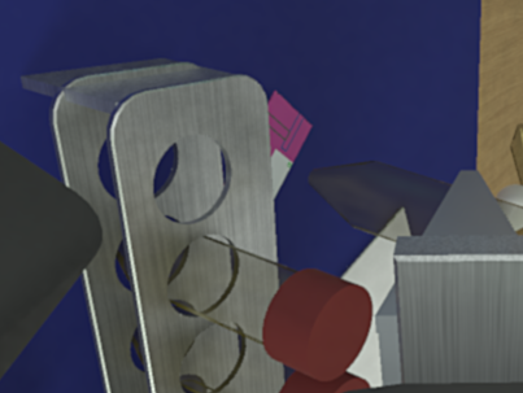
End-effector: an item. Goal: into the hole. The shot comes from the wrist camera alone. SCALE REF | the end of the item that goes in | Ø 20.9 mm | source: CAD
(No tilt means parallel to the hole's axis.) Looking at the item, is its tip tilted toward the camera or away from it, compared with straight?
toward
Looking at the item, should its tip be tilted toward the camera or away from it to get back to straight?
away
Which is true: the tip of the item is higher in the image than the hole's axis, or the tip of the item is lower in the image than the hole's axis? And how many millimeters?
higher, 10.8 mm
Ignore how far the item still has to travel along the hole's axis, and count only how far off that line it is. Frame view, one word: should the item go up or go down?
down
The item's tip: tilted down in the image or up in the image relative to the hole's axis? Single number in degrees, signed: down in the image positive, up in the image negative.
-1.3
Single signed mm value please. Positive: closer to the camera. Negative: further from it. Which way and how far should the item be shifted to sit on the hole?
34.1
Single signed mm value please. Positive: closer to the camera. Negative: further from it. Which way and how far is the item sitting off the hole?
-34.1
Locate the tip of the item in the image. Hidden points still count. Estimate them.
[313, 177]
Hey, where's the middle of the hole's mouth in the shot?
[194, 179]
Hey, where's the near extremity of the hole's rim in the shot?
[155, 169]
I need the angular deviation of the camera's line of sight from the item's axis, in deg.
57.7°
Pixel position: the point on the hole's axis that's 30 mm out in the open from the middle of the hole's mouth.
[280, 208]
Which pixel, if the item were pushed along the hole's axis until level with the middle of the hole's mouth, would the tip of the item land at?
[292, 170]
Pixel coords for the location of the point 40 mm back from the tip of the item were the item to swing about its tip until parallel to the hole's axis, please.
[423, 209]
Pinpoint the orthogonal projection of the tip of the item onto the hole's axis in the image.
[217, 187]
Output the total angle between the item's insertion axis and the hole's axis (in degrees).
7.1°
